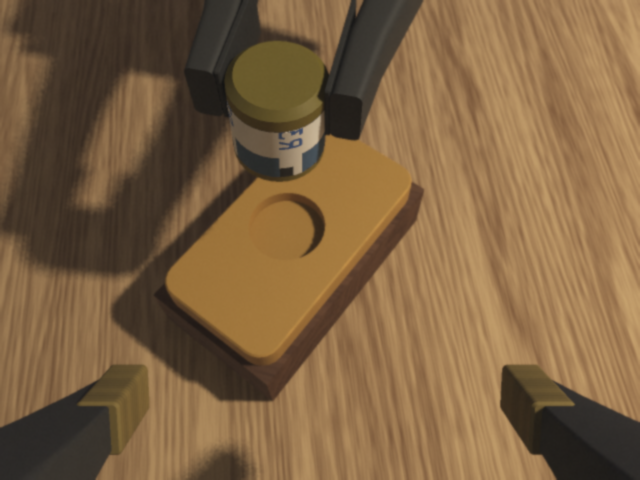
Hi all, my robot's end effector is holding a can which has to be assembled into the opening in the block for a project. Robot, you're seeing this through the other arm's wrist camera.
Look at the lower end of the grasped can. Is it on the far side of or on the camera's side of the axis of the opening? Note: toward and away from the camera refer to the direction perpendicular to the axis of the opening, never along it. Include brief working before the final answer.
Lower end at [279, 147], opening at [286, 225]
Gap along the axis ≈ 43.3 mm
Pushed straight in, it lands at [288, 223]
Its miss has a component of 1.9 px away from the camera
Scale that way ≈ 2.57 px/mm
Offset = 1.9 / 2.57 = 0.7 mm
=> Far side
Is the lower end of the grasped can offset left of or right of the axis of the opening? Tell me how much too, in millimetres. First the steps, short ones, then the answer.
Lower end at [279, 147], opening at [286, 225]
Gap along the axis ≈ 43.3 mm
Pushed straight in, it lands at [288, 223]
Its miss has a component of 1.8 px right
Scale that way ≈ 2.95 px/mm
Offset = 1.8 / 2.95 = 0.6 mm
=> Right, 0.6 mm
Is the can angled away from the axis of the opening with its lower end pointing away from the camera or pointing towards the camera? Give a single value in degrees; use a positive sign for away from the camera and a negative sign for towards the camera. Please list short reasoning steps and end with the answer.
Lower end at [279, 147]
20 mm back along its center line: [278, 100]
If it were straight, that would be at [273, 99]
The difference has a component of 1.2 px towards the camera
At about 3.15 px/mm, that's 1.2 / 3.15 = 0.4 mm
Its back end leans asin(0.4 / 20) = 1° that way, so its lower end points away from the camera
=> 1
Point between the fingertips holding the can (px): [273, 105]
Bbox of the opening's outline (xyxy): [248, 192, 325, 260]
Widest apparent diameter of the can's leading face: 75 px
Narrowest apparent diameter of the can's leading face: 62 px
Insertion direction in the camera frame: [0.01, 0.46, 0.89]
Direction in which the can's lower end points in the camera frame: [-0.04, 0.45, 0.89]
